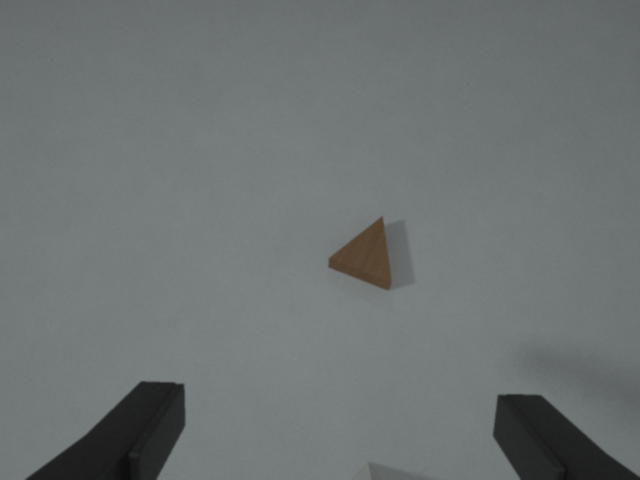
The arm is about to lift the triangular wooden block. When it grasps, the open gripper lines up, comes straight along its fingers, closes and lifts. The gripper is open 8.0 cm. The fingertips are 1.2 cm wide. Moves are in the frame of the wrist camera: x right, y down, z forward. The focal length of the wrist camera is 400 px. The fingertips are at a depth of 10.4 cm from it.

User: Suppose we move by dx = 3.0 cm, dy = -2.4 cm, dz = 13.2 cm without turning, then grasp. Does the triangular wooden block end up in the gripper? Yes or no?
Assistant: No

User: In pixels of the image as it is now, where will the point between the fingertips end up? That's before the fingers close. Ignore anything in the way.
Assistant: (380, 274)
